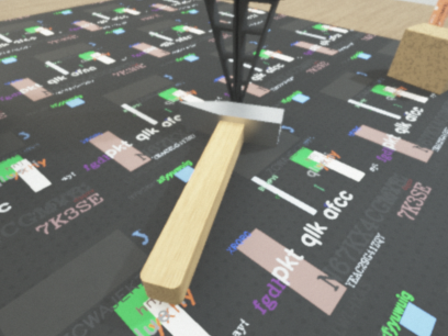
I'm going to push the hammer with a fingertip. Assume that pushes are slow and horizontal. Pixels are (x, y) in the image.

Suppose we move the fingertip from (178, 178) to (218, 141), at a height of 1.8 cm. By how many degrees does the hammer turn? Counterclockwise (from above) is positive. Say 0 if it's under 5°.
15
